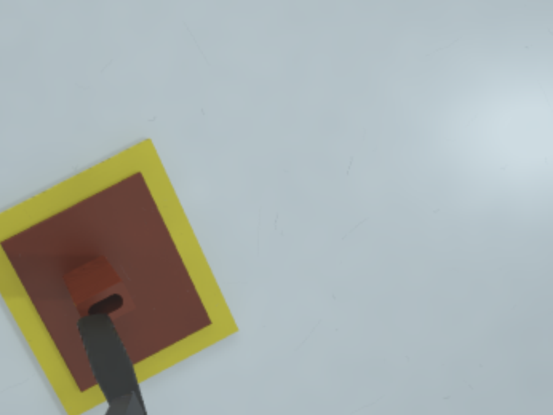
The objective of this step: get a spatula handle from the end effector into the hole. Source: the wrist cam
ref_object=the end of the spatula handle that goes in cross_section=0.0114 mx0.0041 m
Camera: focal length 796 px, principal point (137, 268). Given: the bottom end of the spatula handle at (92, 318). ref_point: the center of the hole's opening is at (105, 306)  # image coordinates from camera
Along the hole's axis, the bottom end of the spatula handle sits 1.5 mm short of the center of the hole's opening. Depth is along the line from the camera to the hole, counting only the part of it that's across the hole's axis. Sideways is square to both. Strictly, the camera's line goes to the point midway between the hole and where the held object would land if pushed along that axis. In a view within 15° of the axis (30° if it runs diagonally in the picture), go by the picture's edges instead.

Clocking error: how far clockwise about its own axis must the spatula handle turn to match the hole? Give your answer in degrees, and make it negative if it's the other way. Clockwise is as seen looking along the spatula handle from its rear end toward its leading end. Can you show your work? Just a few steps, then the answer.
Across its leading end, its midline runs from (82, 320) to (102, 316)
Matched to the hole, that would run from (83, 322) to (101, 313)
So it's rolled about 17° clockwise
Answer: -17
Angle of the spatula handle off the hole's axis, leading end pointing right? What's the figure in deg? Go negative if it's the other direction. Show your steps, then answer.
Leading end at (92, 318)
50 mm back along its center line: (112, 367)
If it were straight, that would be at (117, 369)
The difference has a component of 3.6 px left
At about 3.59 px/mm, that's 3.6 / 3.59 = 1.0 mm
Its rear end leans asin(1.0 / 50) = 1° that way, so its leading end points right
Answer: +1
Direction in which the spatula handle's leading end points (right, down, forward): [-0.17, -0.22, 0.96]
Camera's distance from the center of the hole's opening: 27.2 cm
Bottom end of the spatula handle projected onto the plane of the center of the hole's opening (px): (91, 316)
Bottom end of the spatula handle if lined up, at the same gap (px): (106, 307)
